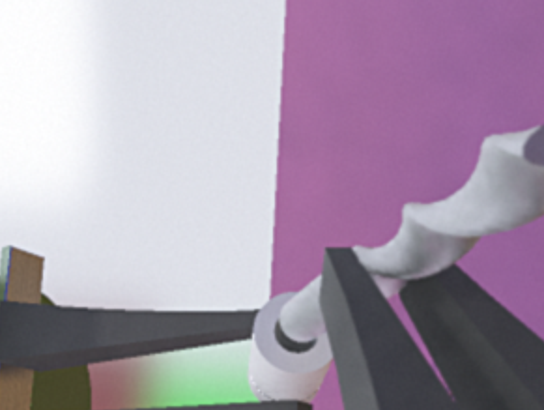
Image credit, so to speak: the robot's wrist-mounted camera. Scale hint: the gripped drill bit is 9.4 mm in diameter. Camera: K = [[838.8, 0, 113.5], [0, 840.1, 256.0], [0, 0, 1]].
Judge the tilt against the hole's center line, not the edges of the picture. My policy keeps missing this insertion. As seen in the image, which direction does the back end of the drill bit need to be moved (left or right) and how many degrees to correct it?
Left, 9 degrees
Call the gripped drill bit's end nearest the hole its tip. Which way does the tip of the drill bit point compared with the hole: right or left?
Left
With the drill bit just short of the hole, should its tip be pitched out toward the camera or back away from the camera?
Out toward the camera
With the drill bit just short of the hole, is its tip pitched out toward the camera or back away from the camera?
Back away from the camera
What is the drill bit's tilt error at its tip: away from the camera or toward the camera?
The tip is off by 7° away from the camera.
